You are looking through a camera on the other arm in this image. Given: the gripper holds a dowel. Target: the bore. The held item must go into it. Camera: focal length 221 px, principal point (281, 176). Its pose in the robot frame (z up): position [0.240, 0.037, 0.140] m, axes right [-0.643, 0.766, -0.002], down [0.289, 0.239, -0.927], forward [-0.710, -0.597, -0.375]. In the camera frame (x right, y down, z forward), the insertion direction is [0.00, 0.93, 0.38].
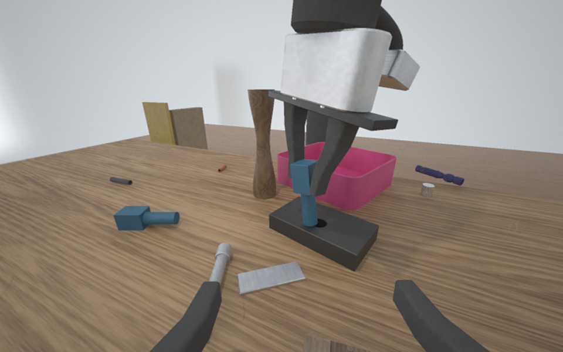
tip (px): (310, 222)
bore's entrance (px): (319, 223)
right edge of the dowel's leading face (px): (317, 222)
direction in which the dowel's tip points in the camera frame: [0.12, 0.95, 0.28]
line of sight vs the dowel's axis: 60.9 degrees
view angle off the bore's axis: 56.4 degrees
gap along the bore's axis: 1.9 mm
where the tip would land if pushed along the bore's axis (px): (310, 224)
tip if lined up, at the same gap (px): (319, 221)

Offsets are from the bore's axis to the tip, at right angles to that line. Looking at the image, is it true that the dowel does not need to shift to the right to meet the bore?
No

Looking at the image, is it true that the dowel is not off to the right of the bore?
Yes

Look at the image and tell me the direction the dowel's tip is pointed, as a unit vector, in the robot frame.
[0.00, 0.15, -0.99]

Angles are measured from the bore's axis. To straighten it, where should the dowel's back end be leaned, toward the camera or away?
It should be leaned toward the camera.

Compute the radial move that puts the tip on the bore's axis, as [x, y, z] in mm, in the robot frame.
[-7.2, 5.4, 0.0]

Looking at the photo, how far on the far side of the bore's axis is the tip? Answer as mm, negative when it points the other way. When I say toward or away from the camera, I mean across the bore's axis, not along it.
-3.5

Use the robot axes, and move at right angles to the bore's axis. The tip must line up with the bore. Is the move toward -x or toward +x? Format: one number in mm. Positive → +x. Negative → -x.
-7.2
